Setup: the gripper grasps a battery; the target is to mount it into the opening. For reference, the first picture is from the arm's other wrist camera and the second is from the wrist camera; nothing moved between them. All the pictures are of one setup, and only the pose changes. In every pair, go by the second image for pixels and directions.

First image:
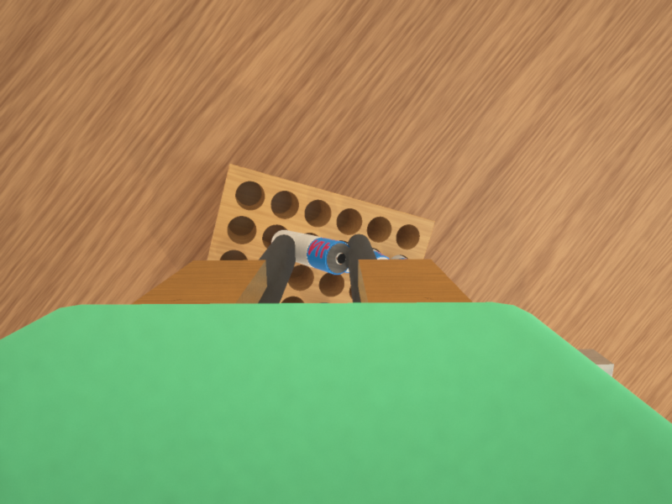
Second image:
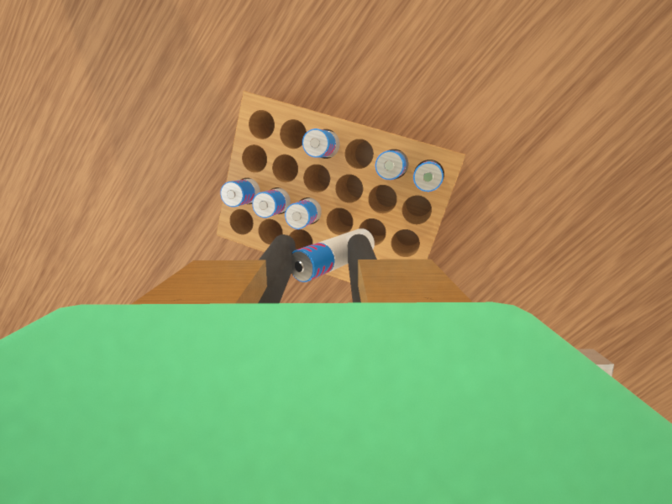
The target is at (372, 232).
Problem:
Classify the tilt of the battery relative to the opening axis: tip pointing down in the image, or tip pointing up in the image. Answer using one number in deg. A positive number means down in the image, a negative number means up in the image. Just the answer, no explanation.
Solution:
-2
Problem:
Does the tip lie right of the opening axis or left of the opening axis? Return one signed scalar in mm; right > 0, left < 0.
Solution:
-1.4
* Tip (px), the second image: (362, 242)
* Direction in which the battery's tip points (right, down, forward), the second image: [0.58, -0.23, 0.78]
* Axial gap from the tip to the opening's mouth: 22.1 mm

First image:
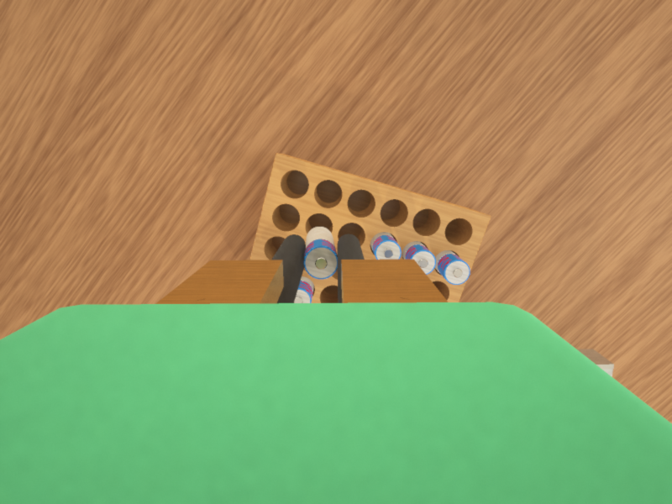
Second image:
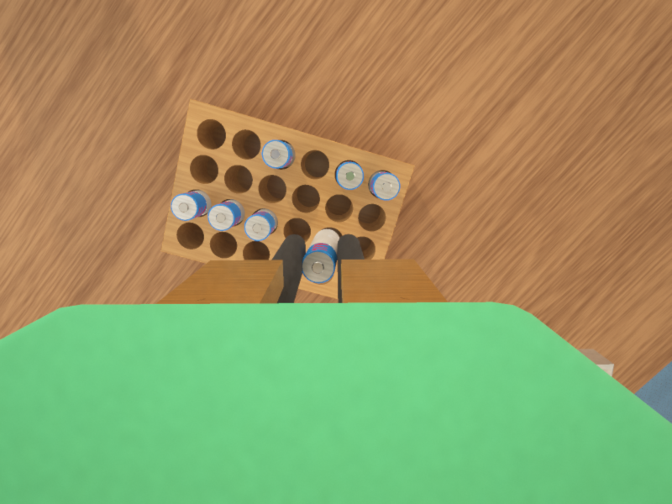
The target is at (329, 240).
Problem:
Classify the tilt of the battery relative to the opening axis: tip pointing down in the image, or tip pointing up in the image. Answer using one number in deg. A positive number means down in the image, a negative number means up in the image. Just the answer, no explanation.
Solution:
0
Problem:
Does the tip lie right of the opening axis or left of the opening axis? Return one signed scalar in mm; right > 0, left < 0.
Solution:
-1.2
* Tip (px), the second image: (326, 242)
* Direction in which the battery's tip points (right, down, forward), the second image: [0.05, -0.23, 0.97]
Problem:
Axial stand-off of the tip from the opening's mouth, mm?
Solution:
Can't tell exactly from this far: roughly 16 to 40 mm. A closer look would settle it.

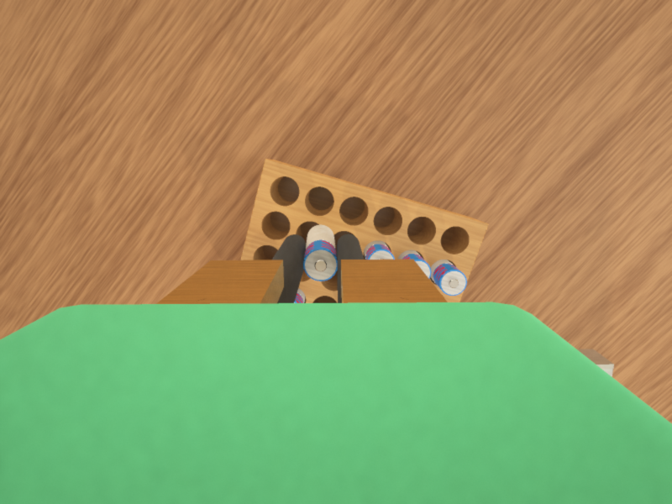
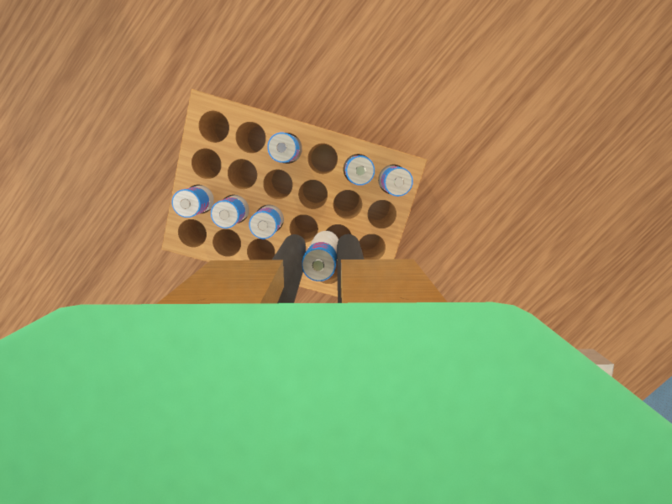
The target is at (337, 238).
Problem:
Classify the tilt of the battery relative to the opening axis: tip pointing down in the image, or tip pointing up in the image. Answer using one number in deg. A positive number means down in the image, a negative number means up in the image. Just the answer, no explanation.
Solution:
3
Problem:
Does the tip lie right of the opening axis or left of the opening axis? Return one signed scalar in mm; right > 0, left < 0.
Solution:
-6.4
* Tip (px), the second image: (325, 244)
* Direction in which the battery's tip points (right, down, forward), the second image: [0.04, -0.19, 0.98]
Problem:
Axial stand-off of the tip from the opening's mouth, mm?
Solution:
Can't tell exactly from this far: roughly 7 to 30 mm. A closer look would settle it.

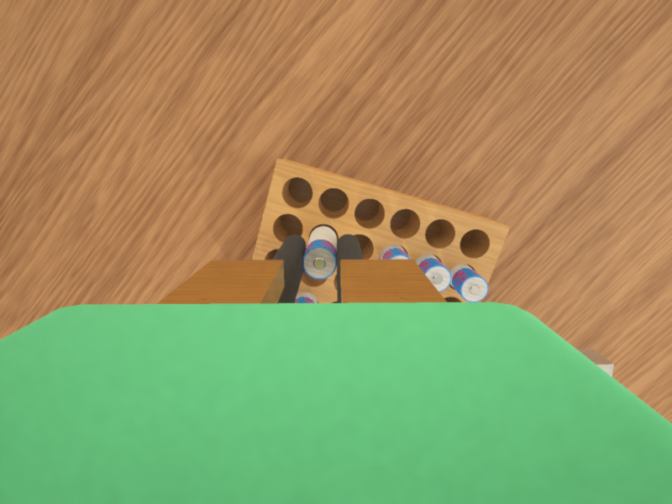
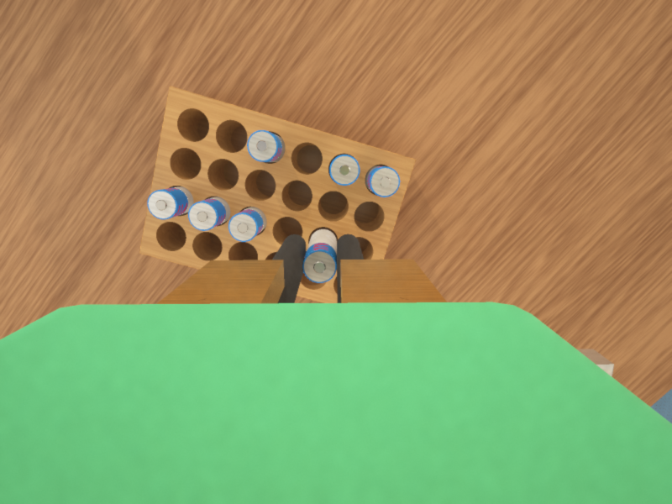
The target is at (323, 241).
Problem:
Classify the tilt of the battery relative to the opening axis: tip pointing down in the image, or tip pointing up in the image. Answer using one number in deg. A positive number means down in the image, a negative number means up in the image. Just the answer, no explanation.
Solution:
0
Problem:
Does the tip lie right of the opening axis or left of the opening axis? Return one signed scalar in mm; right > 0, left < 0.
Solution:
0.1
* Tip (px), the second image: (323, 242)
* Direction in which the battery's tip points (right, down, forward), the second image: [0.00, -0.23, 0.97]
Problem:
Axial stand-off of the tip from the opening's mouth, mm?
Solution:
Can't tell exactly from this far: roughly 0 to 20 mm. A closer look would settle it.

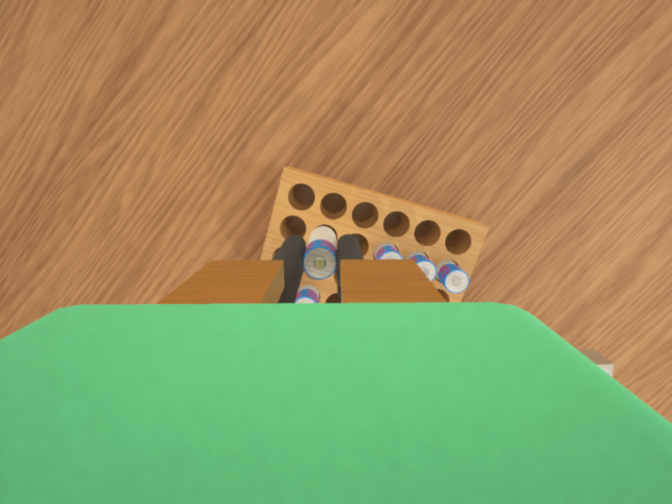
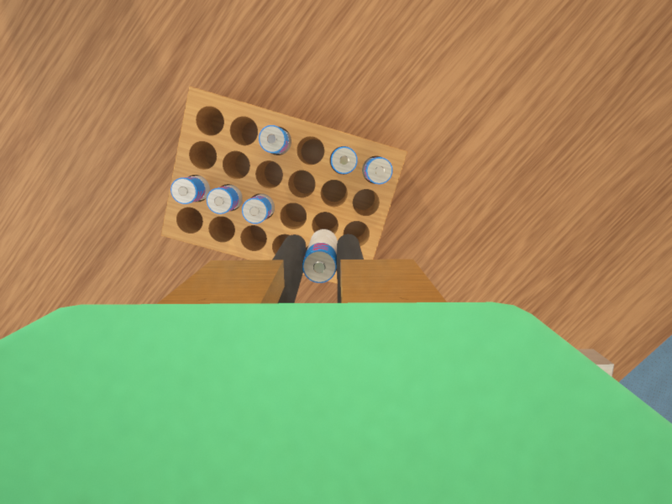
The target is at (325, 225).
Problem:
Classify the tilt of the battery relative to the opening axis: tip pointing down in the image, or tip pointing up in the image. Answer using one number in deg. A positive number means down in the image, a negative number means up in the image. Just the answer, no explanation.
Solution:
0
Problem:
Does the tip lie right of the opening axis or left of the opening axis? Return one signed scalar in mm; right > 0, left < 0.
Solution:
0.1
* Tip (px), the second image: (323, 242)
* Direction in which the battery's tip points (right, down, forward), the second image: [0.01, -0.22, 0.97]
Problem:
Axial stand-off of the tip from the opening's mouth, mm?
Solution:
Can't tell exactly from this far: roughly 25 to 49 mm. A closer look would settle it.

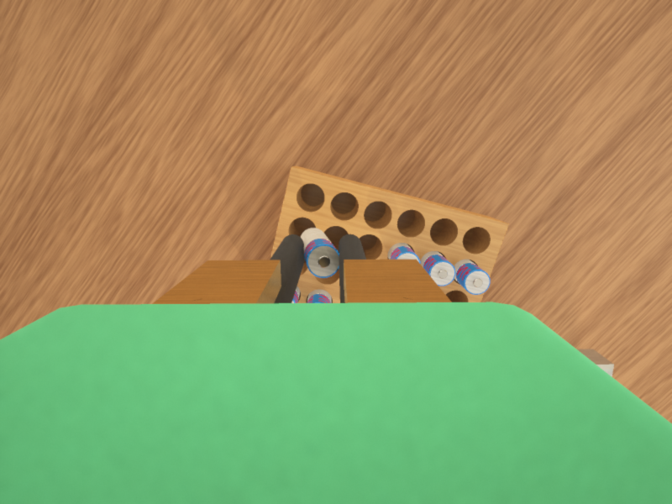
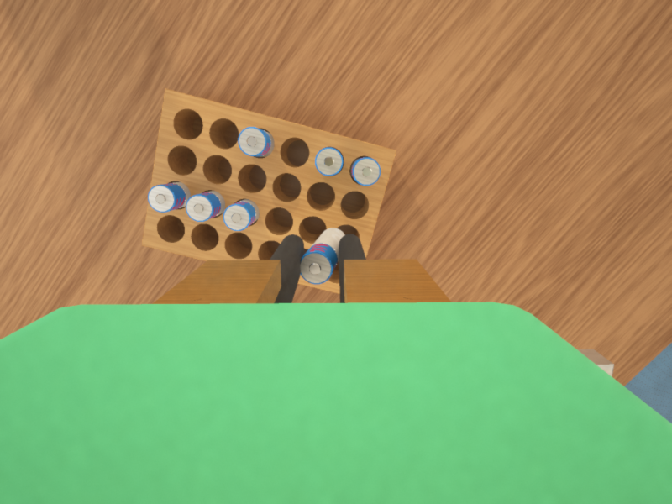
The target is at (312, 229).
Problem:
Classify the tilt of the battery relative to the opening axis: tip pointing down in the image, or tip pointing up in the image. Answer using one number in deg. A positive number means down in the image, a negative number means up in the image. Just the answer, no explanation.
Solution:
-2
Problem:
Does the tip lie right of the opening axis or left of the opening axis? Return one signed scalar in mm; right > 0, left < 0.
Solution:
12.0
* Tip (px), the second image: (333, 240)
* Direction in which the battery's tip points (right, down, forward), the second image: [0.14, -0.25, 0.96]
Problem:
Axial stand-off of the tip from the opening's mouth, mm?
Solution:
Can't tell exactly from this far: roughly 13 to 37 mm. A closer look would settle it.
